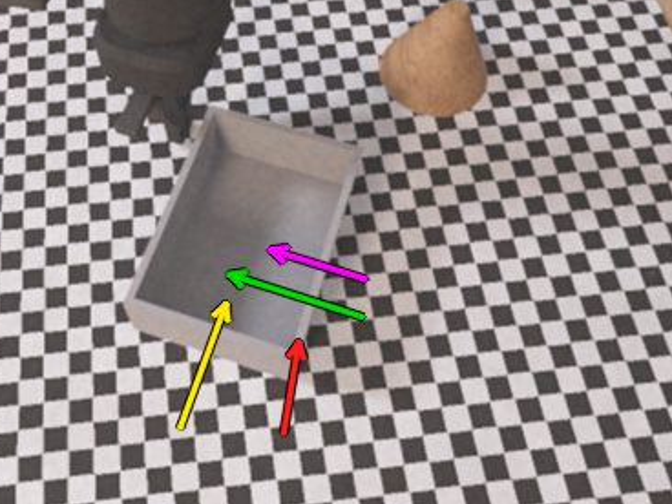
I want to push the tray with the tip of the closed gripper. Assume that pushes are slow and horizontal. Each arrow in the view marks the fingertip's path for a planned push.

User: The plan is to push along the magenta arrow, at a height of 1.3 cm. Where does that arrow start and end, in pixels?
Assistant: From (365, 279) to (271, 250)

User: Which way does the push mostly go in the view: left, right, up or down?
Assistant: left

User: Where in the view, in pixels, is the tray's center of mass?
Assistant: (249, 242)

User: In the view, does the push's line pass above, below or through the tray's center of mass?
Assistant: Through it

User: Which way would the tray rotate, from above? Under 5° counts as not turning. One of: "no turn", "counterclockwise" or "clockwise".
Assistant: no turn
